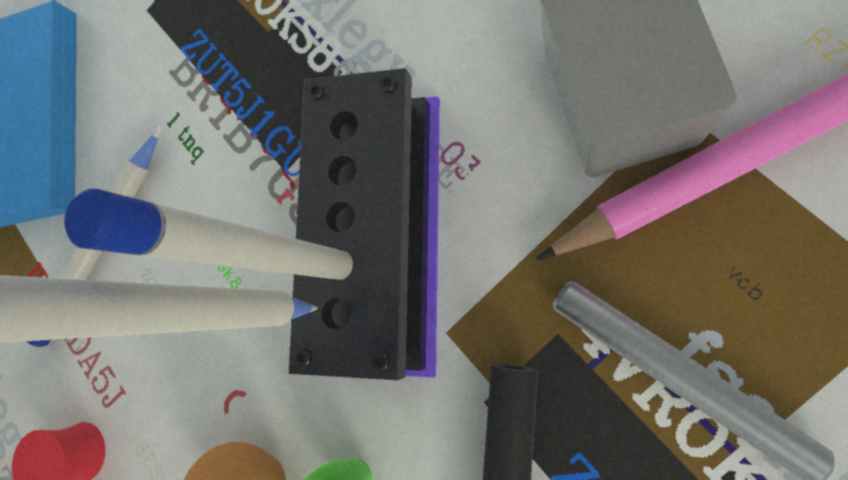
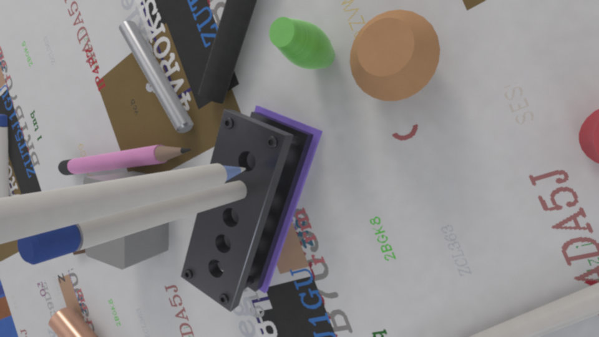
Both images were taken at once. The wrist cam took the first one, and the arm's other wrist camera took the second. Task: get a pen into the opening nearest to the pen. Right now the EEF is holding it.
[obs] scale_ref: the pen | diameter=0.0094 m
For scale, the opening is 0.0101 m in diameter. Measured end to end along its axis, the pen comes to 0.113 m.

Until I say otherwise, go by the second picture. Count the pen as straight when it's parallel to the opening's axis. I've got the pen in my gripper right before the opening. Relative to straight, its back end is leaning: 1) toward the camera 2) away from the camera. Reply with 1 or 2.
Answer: 1
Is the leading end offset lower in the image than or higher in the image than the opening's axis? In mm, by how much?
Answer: Lower, 3.4 mm
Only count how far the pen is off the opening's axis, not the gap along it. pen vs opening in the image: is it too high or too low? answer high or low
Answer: low
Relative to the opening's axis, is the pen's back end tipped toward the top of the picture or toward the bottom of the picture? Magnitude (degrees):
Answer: Down, 1°
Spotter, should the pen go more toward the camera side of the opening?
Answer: No
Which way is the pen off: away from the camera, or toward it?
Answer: toward
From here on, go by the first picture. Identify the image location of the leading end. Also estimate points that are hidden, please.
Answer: (316, 308)
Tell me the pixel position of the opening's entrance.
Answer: (336, 313)
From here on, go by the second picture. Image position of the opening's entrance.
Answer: (246, 161)
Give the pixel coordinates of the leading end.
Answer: (244, 168)
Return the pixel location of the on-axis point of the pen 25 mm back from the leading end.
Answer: (209, 176)
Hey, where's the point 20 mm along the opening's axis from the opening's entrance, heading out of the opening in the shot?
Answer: (219, 165)
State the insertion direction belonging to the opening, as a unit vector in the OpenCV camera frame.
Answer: [0.43, -0.10, 0.90]
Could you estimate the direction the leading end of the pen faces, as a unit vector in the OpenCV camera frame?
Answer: [0.40, -0.12, 0.91]
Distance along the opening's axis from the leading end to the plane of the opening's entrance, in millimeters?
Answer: 6.1 mm
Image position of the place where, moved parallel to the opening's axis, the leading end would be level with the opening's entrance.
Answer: (252, 167)
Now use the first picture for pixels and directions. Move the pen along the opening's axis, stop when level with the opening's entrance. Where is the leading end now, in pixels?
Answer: (325, 308)
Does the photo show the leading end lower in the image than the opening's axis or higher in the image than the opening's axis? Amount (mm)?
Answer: Higher, 1.8 mm
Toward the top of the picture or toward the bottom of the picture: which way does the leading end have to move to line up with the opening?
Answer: Down
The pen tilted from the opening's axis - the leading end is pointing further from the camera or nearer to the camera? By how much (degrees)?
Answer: Nearer, 2°
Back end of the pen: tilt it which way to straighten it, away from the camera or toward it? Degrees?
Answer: Toward the camera, 2°
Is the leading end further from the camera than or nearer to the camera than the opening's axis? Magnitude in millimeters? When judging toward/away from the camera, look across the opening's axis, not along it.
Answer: Further, 3.8 mm
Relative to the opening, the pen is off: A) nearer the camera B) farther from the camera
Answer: B
